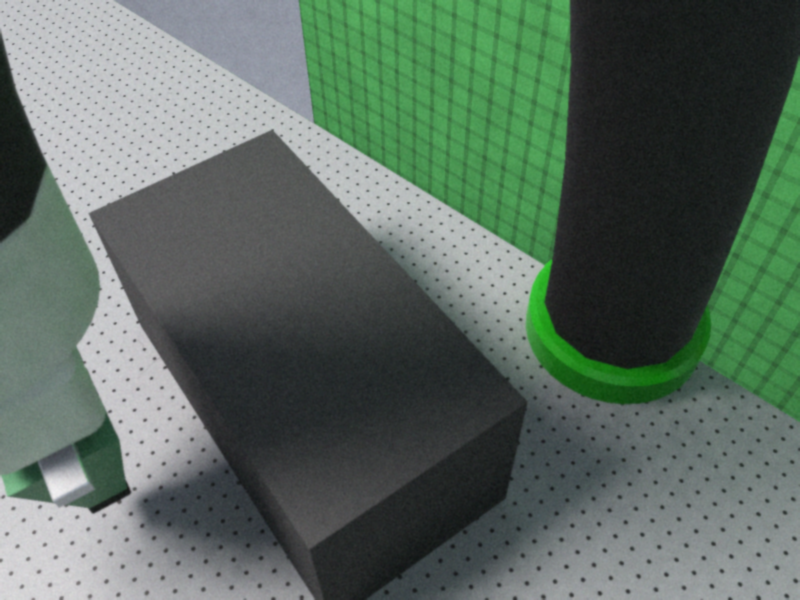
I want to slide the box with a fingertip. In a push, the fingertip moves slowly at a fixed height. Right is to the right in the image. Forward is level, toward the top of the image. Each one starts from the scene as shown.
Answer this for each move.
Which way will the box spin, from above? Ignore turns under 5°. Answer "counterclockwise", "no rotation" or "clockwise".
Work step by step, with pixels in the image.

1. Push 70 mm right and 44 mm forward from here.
Center of mass: [299, 357]
Path: [105, 487] to [278, 396]
Looking along the push, its line passes 1 mm right of the center of mass.
That leaves almost no lever to turn it.
Answer: no rotation

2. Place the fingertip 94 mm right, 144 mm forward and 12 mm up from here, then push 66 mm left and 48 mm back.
Center of mass: [299, 357]
Path: [338, 217] to [197, 290]
Looking along the push, its line passes 67 mm right of the center of mass.
Pushing on the right turns it counterclockwise.
Answer: counterclockwise

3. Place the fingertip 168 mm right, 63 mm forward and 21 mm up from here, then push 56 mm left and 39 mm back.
Center of mass: [299, 357]
Path: [494, 334] to [368, 411]
Looking along the push, its line passes 41 mm left of the center of mass.
Pushing on the left turns it clockwise.
Answer: clockwise
